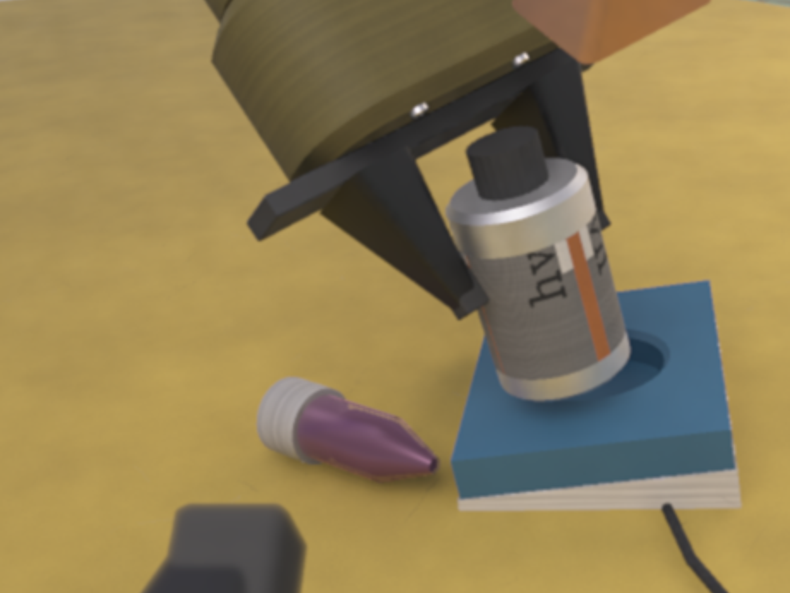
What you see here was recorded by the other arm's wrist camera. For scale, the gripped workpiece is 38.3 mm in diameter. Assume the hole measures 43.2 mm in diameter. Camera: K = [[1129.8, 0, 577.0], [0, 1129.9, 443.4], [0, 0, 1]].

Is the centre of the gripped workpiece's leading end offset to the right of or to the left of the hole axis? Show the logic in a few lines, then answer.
Leading end at [566, 368], hole at [593, 363]
Gap along the axis ≈ 8.9 mm
Pushed straight in, it lands at [571, 395]
Its miss has a component of 27.3 px left
Scale that way ≈ 3.37 px/mm
Offset = 27.3 / 3.37 = 8.1 mm
Final answer: Left

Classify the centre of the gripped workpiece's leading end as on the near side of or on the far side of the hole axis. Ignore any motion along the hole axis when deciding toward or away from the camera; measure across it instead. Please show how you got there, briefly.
Leading end at [566, 368], hole at [593, 363]
Gap along the axis ≈ 8.9 mm
Pushed straight in, it lands at [571, 395]
Its miss has a component of 28.3 px to the near side
Scale that way ≈ 1.52 px/mm
Offset = 28.3 / 1.52 = 18.6 mm
Final answer: Near side

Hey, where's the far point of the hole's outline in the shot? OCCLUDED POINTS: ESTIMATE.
[587, 333]

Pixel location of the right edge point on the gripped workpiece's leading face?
[624, 353]

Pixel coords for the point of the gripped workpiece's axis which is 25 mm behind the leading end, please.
[544, 291]

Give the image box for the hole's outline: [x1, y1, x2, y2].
[523, 331, 663, 397]

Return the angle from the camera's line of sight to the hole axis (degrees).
64

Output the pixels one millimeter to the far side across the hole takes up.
1.5

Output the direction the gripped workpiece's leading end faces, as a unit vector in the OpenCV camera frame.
[0.24, 0.81, 0.54]

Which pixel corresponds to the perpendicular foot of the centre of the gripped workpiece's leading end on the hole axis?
[588, 336]
